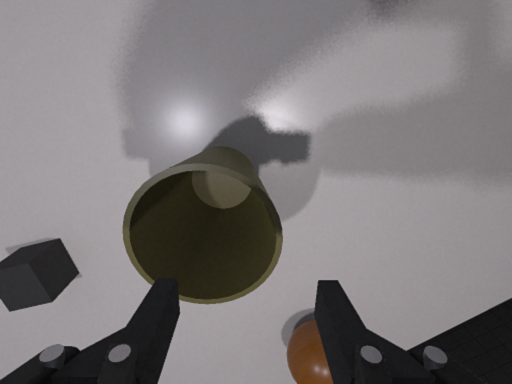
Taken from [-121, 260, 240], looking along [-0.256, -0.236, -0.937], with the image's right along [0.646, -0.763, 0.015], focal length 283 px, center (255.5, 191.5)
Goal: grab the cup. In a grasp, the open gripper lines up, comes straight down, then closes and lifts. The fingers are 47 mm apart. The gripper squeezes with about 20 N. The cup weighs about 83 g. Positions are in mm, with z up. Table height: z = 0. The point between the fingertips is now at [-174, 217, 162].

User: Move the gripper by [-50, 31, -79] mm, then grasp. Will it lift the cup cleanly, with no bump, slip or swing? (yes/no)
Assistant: yes
